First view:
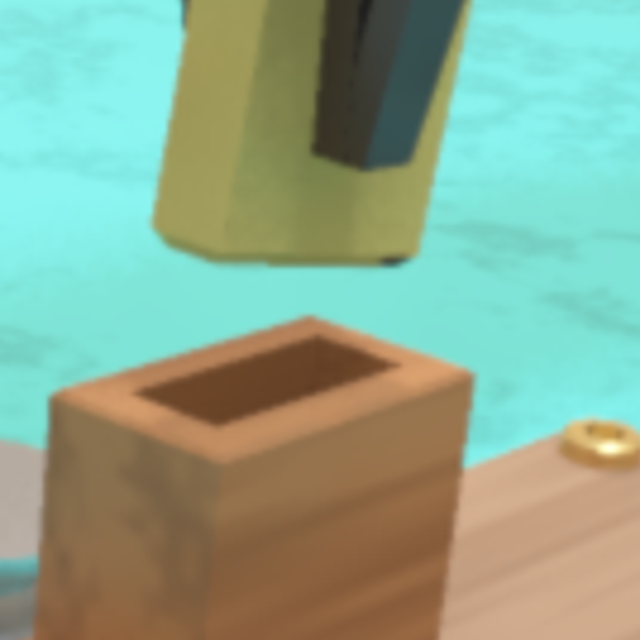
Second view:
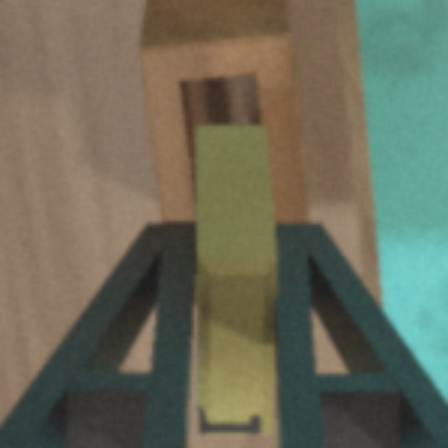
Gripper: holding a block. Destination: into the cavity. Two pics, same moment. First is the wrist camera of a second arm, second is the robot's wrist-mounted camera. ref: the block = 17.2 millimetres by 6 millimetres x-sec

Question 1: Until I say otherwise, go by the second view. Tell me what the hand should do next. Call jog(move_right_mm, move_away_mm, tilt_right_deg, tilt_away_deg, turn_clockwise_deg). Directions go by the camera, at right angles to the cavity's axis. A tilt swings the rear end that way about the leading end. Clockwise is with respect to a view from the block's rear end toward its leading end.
jog(-0.2, -0.3, -2, -9, -7)
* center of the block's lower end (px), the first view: x=283, y=258
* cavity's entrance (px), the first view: x=269, y=378
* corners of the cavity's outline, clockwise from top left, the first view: x=127, y=393, x=317, y=334, x=404, y=365, x=216, y=427
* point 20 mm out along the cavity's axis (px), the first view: x=304, y=52
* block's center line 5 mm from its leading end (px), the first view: x=300, y=175
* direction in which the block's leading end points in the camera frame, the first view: [-0.17, 0.93, 0.32]
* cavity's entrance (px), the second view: x=228, y=169
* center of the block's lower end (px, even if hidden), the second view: x=230, y=205
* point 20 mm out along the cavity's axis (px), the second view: x=227, y=261
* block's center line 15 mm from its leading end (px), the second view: x=234, y=303
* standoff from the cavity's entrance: 7.6 mm
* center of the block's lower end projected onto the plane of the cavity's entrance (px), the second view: x=230, y=172
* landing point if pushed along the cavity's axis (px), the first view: x=271, y=377
